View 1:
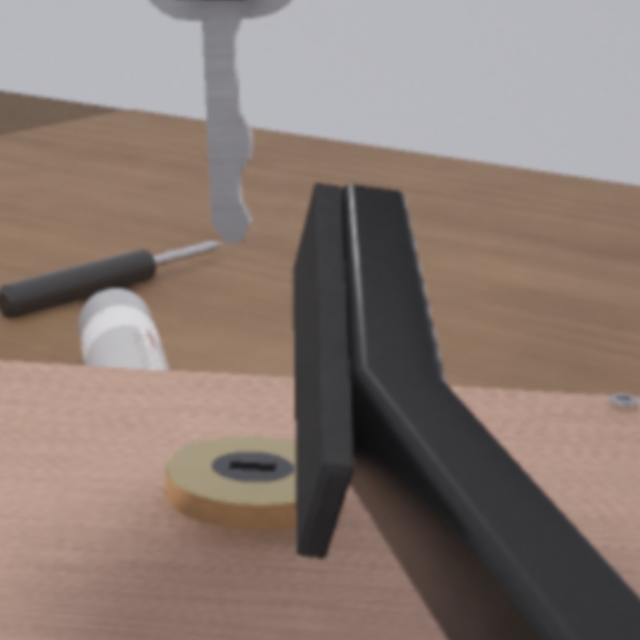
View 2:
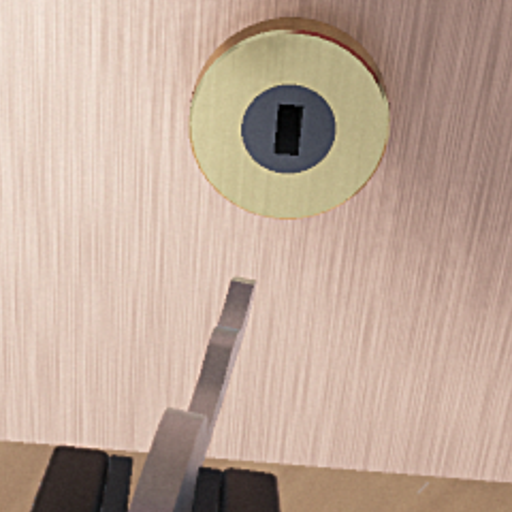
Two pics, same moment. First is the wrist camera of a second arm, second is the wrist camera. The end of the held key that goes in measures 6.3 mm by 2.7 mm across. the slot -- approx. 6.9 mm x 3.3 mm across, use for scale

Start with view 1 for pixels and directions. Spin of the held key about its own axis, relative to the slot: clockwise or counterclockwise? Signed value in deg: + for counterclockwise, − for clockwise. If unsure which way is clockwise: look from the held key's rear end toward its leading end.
-4
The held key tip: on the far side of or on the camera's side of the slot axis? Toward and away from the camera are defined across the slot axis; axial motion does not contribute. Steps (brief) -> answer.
View 1: leading end at (235, 242), slot at (252, 466)
View 2: leading end at (244, 284), slot at (288, 129)
Let g be the gap along the axis, d the offset away from view 1's camera, and s the offset to the right in view 1
s ≈ -3.4 mm
In view 1 it looks 32.3 mm out along the axis: 0.93 g + 0.37 d = 32.3
In view 2 it looks -4.3 mm across the axis (right is positive): -1.0 d - 0.02 s = -4.3
Solving: g = 33.0 mm, d = 4.4 mm
So: far side
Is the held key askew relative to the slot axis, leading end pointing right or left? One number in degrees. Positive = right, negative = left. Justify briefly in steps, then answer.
Leading end at (235, 242)
30 mm back along its center line: (225, 35)
If it were straight, that would be at (240, 36)
The difference has a component of 15.3 px left
At about 7.04 px/mm, that's 15.3 / 7.04 = 2.2 mm
Its rear end leans asin(2.2 / 30) = 4° that way, so its leading end points right
So: +4
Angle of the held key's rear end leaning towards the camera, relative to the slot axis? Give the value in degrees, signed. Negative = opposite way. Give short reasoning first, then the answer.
If it were straight, the held key would be seen about 76° from end-on
It's seen about 84° from end-on
Its rear end leans 84 - 76 = 8° away from the camera, so its leading end points towards the camera
So: -8
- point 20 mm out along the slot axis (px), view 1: (256, 338)
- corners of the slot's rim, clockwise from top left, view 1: (230, 461), (276, 464), (275, 472), (228, 469)
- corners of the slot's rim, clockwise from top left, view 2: (278, 103), (303, 105), (298, 155), (273, 153)
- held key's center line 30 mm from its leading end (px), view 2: (188, 455)
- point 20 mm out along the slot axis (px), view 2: (285, 203)
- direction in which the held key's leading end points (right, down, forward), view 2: [0.22, -0.70, 0.68]
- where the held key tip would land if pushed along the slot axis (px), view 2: (254, 154)
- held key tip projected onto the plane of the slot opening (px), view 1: (230, 455)
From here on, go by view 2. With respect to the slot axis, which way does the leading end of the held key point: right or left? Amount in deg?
right, 8°
